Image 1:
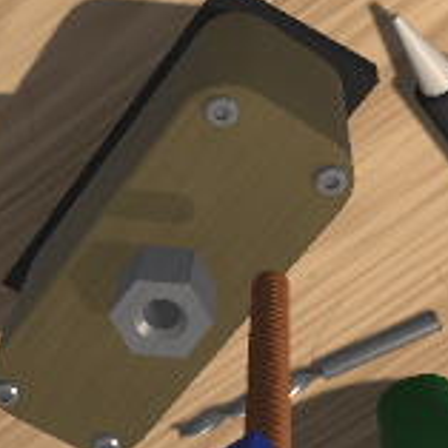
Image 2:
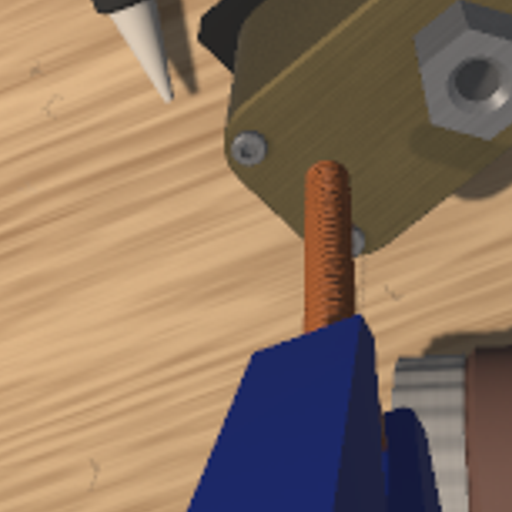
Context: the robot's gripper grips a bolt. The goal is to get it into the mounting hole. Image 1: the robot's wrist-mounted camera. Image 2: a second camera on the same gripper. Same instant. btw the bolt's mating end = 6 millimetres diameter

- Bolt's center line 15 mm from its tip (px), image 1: [269, 352]
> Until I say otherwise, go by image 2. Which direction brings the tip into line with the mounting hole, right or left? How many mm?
22.3 mm right
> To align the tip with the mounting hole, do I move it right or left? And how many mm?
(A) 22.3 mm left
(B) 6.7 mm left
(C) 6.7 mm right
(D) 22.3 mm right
D
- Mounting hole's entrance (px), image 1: [160, 319]
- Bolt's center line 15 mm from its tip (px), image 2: [329, 249]
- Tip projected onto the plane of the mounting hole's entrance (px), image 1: [271, 253]
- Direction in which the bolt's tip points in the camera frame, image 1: [0.00, -0.38, 0.93]
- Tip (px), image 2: [327, 178]
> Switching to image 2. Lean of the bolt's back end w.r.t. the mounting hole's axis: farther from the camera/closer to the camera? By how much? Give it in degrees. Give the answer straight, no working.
0.2° closer
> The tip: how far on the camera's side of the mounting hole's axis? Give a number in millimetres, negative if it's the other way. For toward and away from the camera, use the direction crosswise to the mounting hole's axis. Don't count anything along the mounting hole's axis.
-5.5
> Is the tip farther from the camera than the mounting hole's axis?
Yes
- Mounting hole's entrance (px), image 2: [479, 85]
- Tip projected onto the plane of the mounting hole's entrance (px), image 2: [327, 145]
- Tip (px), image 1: [270, 284]
